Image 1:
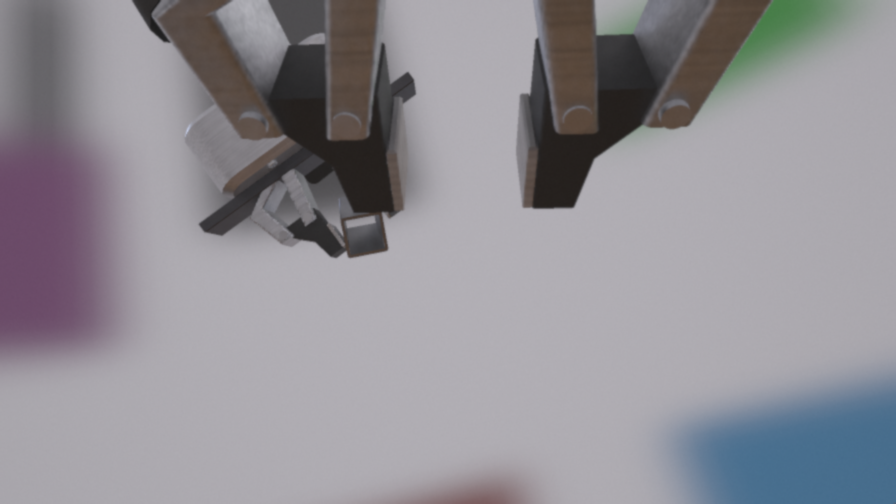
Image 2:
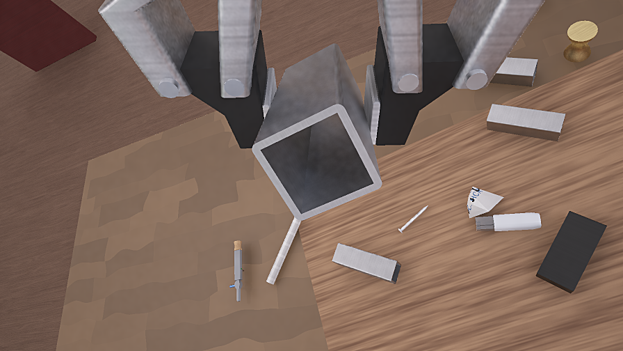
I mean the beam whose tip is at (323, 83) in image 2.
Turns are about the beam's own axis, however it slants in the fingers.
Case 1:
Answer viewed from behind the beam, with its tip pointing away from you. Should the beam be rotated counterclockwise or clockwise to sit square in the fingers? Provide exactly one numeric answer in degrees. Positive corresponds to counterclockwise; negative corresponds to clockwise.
-26

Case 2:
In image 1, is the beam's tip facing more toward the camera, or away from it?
Toward

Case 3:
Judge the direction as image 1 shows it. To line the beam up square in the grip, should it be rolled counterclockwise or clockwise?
Counterclockwise
